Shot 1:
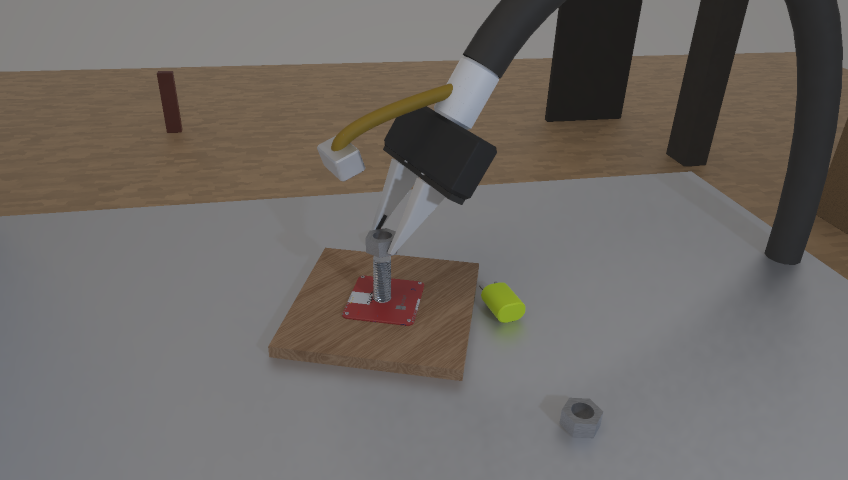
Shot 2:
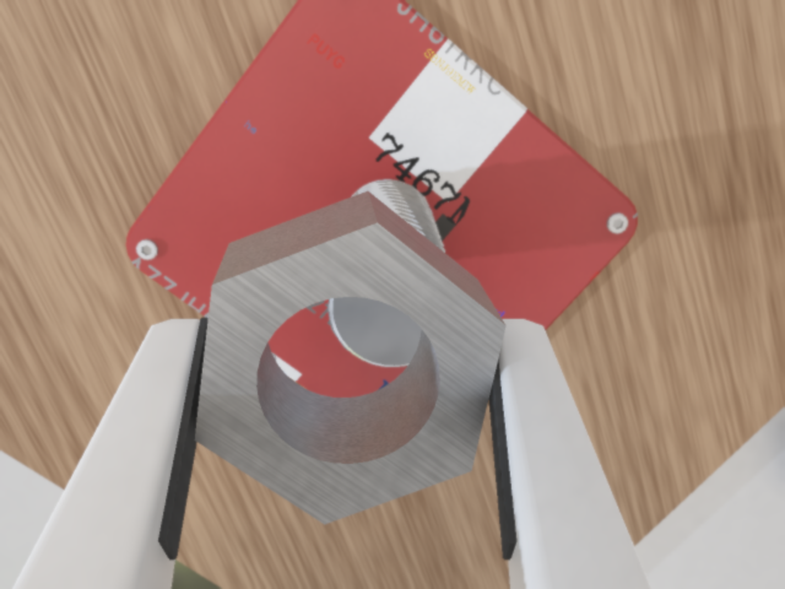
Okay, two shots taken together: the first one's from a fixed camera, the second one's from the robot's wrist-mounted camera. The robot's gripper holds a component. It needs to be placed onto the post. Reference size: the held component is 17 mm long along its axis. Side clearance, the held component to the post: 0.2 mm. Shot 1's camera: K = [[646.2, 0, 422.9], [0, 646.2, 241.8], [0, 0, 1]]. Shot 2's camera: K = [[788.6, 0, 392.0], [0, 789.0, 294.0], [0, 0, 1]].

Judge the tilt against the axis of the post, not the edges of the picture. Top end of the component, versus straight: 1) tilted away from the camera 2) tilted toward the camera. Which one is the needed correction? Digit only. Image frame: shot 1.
2
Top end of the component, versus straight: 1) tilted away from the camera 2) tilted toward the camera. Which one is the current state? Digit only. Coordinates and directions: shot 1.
1
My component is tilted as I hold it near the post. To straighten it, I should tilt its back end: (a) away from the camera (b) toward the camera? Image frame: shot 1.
b
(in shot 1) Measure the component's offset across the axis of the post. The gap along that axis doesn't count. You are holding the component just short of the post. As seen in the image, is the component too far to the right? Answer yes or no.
Yes
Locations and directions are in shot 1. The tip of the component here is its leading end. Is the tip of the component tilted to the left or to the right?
The tip is tilted to the right.
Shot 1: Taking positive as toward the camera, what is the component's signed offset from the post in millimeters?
+7.2 mm
